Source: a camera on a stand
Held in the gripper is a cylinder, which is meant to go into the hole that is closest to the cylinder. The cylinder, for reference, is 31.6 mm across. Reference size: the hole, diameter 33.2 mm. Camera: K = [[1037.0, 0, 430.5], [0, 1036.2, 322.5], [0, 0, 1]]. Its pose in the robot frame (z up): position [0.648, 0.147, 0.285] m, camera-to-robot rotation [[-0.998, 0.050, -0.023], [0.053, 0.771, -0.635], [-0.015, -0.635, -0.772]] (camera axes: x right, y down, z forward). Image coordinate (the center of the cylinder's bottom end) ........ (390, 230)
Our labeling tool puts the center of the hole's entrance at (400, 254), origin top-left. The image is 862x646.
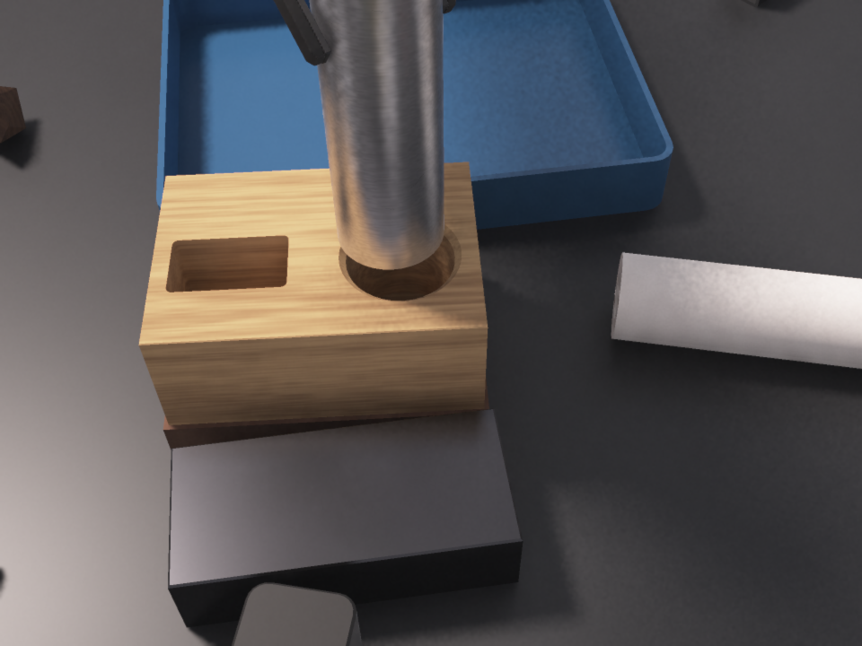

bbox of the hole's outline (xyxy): [345, 216, 454, 296]
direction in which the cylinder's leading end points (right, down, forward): [0.01, 0.64, 0.77]
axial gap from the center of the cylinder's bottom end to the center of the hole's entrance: 9.8 mm
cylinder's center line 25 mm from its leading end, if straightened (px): (386, 166)
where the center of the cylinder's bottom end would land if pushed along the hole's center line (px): (392, 252)

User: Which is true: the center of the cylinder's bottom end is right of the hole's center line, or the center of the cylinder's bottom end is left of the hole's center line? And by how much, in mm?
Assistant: 2.3 mm left

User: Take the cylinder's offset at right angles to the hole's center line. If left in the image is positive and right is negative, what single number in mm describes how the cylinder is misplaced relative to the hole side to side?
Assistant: +2.3 mm

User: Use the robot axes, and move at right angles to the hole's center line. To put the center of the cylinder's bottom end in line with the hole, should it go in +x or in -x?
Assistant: -x

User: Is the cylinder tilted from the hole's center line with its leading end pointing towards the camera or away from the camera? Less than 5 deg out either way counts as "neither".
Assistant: neither

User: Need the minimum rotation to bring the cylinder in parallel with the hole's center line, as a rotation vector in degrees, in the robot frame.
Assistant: [0, 0, 0]

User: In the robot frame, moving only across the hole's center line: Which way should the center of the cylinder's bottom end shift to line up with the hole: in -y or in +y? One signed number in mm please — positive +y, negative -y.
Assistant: 0.9

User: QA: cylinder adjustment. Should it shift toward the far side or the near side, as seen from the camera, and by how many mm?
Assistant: Near side, 1.0 mm

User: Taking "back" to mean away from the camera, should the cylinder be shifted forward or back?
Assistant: forward

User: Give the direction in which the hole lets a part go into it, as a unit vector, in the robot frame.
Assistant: [0.00, 0.00, -1.00]
